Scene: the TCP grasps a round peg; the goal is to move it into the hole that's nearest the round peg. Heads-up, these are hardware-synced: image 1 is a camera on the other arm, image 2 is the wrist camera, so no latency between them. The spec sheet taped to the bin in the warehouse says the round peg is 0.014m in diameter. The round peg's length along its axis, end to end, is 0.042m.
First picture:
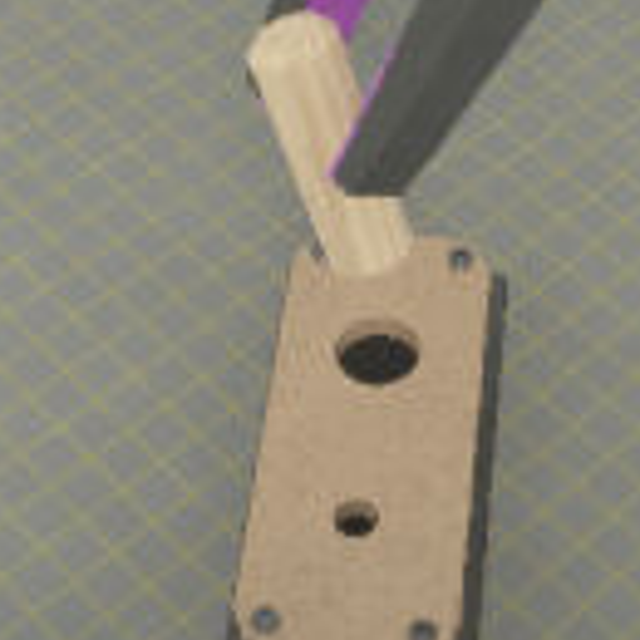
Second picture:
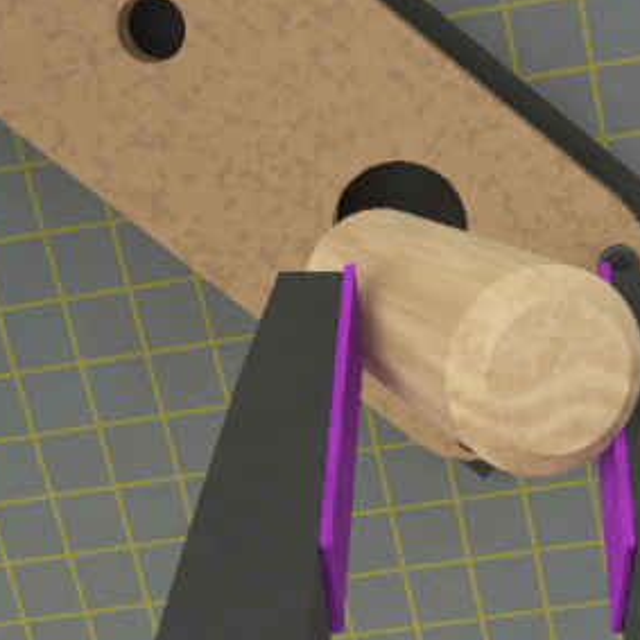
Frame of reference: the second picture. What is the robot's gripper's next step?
Tilt the round peg's back end 20.5° left and 5.7° down in the image, pivoting on its tip. Shift the round peg 1.0 mm right and 0.7 mm down in the image. Then push it straight in.
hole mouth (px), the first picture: [377, 350]
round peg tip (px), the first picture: [374, 259]
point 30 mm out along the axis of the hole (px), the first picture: [373, 238]
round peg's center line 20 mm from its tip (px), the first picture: [335, 157]
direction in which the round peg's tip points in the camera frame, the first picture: [0.31, 0.69, 0.65]
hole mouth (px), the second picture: [400, 227]
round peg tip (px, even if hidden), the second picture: [373, 282]
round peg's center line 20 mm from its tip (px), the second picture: [444, 318]
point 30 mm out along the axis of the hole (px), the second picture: [381, 300]
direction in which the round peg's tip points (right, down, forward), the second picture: [-0.35, -0.09, 0.93]
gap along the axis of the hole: 26.2 mm
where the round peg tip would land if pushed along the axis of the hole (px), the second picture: [391, 221]
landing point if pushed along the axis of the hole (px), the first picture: [377, 356]
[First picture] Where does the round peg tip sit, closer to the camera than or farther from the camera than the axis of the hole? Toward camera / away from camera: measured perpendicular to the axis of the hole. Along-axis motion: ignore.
closer
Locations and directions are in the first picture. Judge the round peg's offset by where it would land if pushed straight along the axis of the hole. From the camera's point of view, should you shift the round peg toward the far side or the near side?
The far side
